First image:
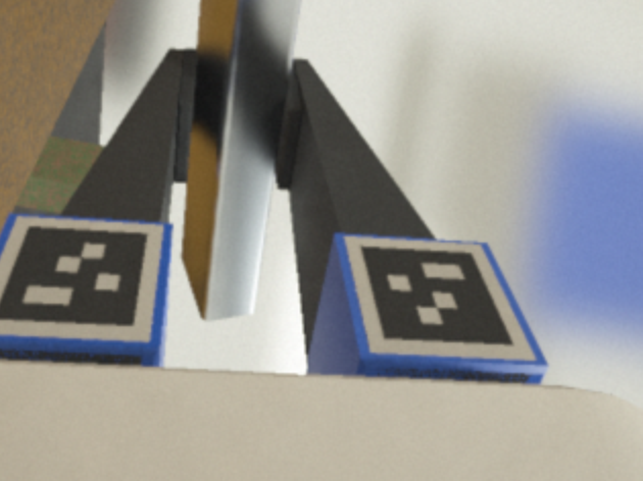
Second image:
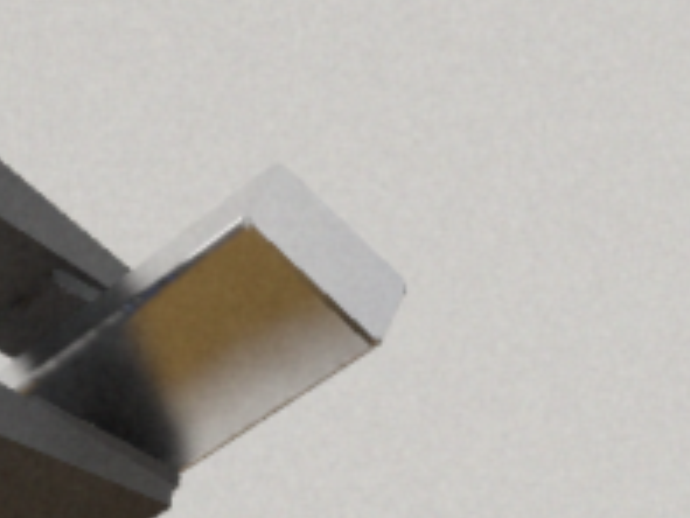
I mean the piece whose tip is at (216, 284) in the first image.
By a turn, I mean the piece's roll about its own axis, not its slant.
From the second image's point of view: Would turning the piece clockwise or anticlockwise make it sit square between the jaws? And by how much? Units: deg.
Anticlockwise, 16°

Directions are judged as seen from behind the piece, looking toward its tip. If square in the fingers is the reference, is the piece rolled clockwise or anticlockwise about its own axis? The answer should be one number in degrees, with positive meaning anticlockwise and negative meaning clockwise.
16

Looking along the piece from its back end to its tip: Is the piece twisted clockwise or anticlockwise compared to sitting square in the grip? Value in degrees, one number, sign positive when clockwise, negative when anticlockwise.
-16

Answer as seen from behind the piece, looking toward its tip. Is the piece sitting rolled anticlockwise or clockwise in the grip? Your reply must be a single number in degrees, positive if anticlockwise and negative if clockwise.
16

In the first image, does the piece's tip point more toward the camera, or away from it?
Away
